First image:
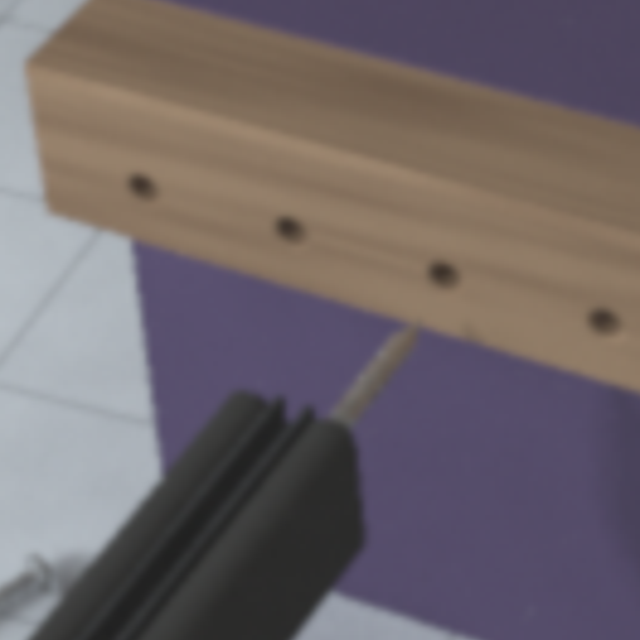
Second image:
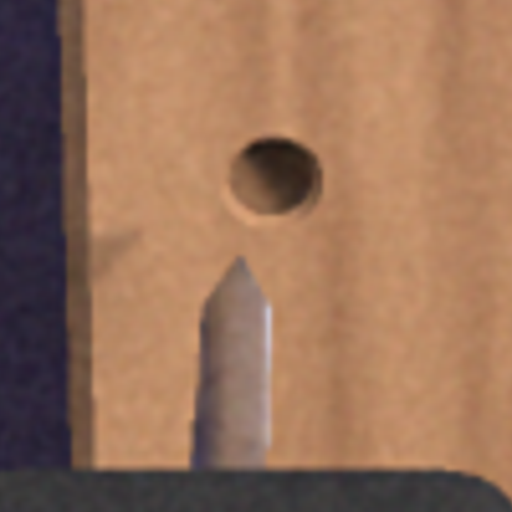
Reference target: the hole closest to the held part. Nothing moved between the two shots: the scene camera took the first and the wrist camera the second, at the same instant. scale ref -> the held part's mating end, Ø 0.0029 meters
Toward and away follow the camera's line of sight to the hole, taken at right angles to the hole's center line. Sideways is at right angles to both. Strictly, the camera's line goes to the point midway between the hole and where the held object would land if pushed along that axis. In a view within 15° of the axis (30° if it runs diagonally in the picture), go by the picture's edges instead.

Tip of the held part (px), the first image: (420, 321)
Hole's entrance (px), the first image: (444, 278)
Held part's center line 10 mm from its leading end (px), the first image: (376, 376)
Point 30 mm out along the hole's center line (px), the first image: (317, 440)
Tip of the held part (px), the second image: (239, 260)
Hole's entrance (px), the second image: (271, 182)
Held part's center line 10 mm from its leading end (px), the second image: (232, 392)
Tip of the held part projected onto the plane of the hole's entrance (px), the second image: (237, 184)
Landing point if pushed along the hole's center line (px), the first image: (445, 289)
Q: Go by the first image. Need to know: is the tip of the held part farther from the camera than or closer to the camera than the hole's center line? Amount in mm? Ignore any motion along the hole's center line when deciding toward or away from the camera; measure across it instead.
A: 1 mm farther
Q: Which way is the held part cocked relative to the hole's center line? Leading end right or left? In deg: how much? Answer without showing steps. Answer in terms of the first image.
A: 0°
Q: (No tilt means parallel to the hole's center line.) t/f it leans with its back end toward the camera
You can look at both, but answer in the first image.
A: false
